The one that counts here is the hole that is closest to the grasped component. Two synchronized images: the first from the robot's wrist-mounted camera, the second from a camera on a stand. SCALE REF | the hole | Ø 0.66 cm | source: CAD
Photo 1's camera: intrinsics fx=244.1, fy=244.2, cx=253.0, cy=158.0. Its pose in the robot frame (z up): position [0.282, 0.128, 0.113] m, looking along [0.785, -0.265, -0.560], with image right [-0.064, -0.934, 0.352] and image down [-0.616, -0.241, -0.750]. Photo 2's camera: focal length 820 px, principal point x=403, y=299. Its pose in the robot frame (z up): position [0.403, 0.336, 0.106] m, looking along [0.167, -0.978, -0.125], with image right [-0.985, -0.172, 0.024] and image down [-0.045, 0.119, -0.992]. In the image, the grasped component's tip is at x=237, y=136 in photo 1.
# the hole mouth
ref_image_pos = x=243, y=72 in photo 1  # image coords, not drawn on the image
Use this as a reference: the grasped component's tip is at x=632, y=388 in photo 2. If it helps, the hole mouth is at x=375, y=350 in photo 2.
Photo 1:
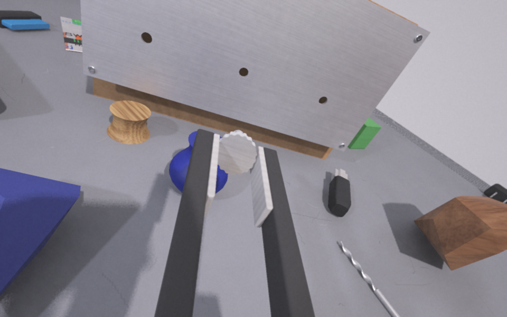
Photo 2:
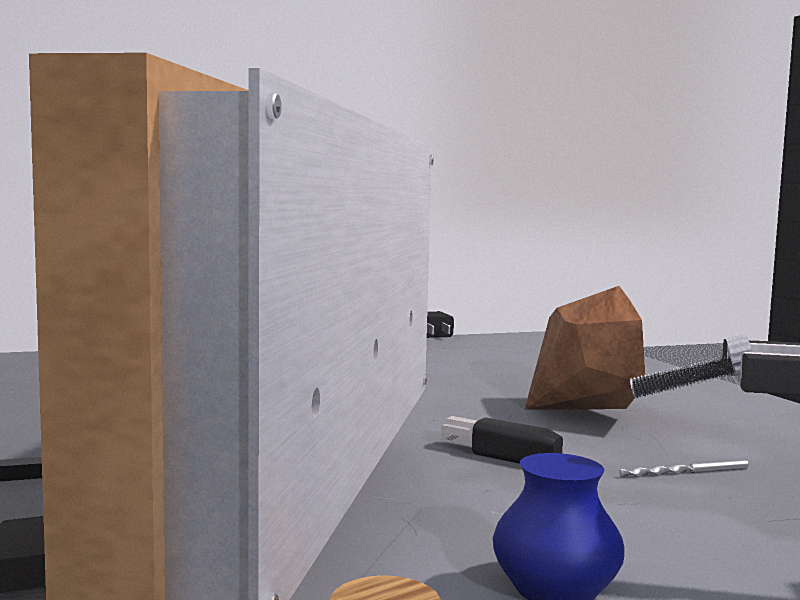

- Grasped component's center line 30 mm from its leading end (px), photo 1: x=235, y=153
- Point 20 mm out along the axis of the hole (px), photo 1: x=244, y=83
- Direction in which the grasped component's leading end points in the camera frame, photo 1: [-0.04, -0.29, 0.96]
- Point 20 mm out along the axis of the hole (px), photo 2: x=443, y=354
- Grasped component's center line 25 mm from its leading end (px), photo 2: x=726, y=366
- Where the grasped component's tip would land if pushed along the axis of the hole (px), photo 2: x=373, y=372
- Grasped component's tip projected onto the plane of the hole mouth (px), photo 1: x=236, y=79
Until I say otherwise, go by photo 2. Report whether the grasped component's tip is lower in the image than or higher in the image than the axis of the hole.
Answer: Lower
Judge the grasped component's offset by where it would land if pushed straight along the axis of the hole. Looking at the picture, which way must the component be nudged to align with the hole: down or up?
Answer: Up
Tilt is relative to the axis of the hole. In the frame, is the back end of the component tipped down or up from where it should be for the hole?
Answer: up
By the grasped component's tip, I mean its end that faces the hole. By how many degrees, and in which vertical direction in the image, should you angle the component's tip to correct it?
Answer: 17° up
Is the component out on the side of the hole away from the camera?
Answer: No
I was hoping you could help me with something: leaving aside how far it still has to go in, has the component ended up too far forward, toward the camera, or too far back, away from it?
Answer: forward
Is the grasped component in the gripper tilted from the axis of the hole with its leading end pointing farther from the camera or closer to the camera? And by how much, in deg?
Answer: Farther, 13 degrees
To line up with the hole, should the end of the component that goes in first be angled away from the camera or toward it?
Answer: toward
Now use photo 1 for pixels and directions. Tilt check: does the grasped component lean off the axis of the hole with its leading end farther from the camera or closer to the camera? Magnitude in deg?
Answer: Farther, 21 degrees
